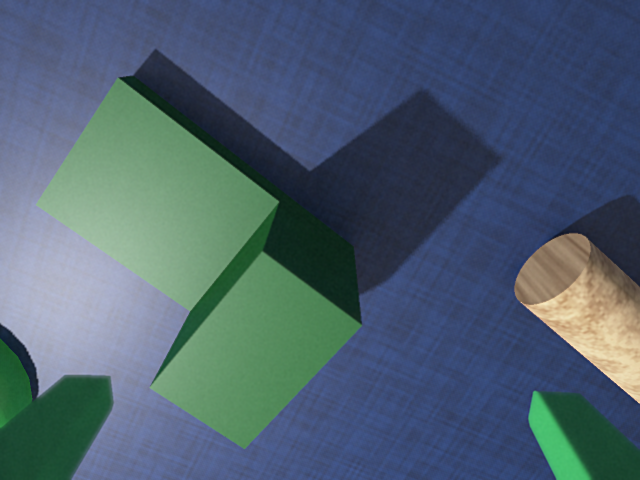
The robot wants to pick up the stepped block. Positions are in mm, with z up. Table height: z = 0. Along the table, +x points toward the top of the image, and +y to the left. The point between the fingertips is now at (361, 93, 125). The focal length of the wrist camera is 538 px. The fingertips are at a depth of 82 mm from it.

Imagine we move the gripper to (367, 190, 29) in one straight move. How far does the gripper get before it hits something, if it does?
All the way
